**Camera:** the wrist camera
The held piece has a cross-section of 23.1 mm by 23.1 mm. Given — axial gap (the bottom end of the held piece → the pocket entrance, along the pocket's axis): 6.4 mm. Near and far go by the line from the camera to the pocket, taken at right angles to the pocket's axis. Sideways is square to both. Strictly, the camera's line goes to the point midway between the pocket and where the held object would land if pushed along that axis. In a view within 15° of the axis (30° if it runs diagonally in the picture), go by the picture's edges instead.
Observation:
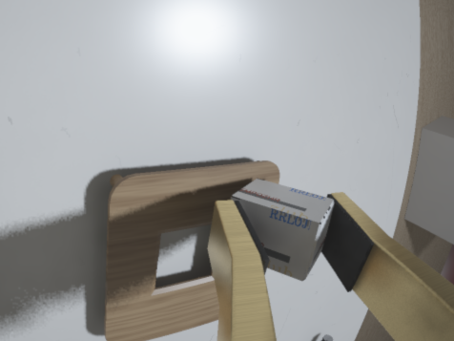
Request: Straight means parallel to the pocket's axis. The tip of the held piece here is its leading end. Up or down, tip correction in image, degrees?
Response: Up 18°
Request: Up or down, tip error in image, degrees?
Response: Down 18°
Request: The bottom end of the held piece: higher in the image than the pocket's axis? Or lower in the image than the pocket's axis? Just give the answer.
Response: Higher
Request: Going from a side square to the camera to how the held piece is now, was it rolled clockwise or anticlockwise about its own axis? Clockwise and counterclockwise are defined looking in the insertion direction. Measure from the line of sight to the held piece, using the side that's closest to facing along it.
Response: Anticlockwise
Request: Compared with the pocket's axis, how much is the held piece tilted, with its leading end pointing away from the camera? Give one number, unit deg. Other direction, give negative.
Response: -19
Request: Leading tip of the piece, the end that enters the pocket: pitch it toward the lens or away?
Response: Away
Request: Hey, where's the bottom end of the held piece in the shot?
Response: (239,212)
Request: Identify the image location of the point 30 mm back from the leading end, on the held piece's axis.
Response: (310,236)
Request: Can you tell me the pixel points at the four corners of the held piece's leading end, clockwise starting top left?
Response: (230,196), (254,180), (247,226), (222,247)
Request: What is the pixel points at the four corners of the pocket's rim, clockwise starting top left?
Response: (162,234), (223,223), (212,277), (155,291)
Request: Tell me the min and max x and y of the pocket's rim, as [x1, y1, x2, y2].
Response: [155, 223, 223, 291]
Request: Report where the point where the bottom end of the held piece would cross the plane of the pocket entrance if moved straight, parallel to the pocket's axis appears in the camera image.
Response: (230,206)
